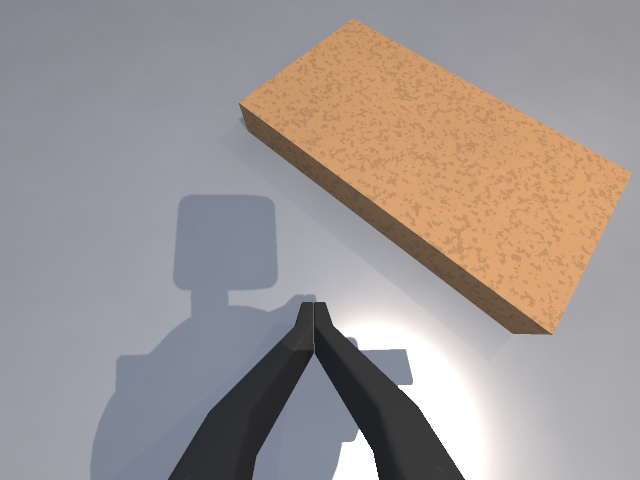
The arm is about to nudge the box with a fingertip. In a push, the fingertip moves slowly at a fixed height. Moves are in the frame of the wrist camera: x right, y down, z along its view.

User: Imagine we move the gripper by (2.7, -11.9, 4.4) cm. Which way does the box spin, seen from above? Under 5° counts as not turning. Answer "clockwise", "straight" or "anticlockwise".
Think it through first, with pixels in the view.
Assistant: The push goes from (313, 315) to (358, 100).
In the view, it goes mostly up.
The center of mass is at (419, 149).
The push's line passes left of the center of mass.
Pushing up, left of the center of mass, turns it clockwise.
Answer: clockwise

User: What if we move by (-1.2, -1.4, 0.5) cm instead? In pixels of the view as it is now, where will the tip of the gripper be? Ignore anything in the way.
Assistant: (287, 282)

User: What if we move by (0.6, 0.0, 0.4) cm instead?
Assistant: (328, 312)
